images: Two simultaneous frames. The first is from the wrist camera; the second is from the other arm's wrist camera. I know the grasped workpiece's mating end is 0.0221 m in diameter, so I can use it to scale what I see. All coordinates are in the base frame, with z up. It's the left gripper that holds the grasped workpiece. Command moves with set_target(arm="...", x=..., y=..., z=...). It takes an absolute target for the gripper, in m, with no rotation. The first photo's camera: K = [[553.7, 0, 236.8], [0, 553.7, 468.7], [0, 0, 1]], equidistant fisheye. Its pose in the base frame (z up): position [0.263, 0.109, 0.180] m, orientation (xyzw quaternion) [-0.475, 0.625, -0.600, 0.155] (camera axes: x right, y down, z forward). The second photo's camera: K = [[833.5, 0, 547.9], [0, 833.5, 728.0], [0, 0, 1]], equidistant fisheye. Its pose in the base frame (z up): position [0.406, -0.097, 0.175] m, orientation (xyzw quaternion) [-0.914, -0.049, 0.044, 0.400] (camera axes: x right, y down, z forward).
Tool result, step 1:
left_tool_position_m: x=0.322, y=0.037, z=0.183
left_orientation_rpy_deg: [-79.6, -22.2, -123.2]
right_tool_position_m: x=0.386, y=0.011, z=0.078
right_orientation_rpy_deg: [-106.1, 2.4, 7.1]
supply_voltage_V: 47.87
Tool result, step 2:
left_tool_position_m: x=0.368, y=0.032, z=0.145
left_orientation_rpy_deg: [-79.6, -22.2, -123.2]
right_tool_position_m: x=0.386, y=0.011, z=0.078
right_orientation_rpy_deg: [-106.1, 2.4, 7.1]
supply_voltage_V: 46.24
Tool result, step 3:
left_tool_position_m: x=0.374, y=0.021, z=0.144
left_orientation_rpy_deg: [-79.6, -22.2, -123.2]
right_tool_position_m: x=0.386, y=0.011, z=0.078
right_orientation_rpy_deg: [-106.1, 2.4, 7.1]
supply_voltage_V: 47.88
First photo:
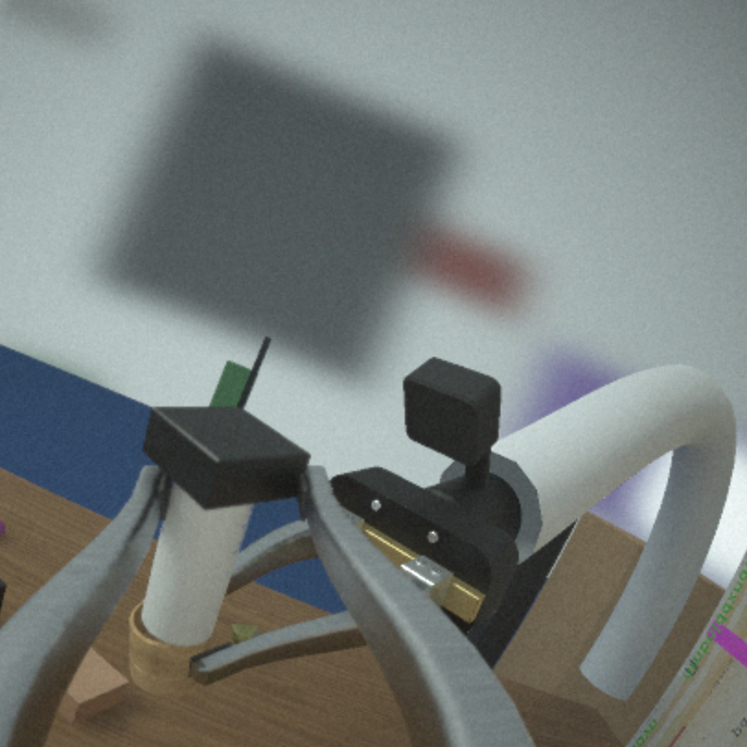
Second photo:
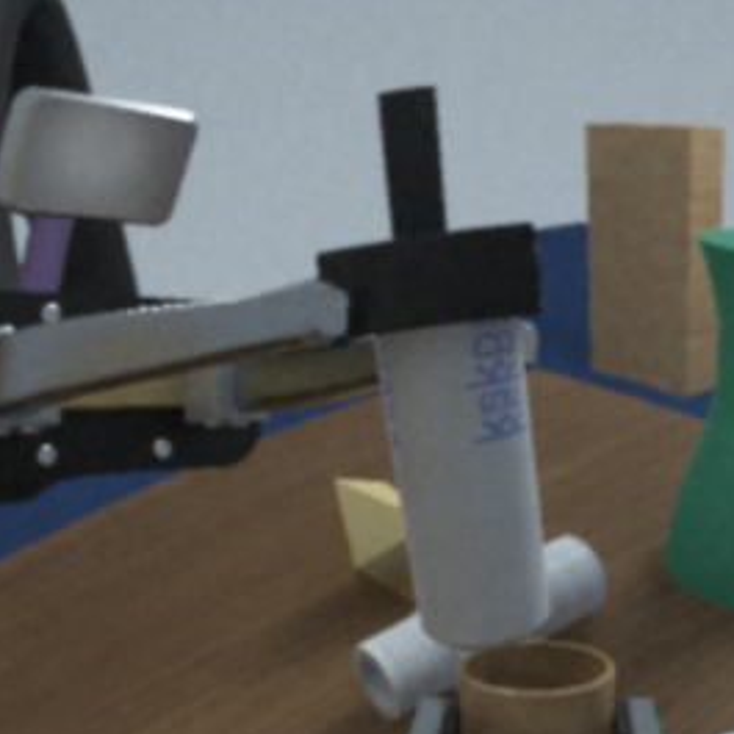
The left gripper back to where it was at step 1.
set_target(arm="left", x=0.322, y=0.037, z=0.183)
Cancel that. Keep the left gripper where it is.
set_target(arm="left", x=0.374, y=0.021, z=0.144)
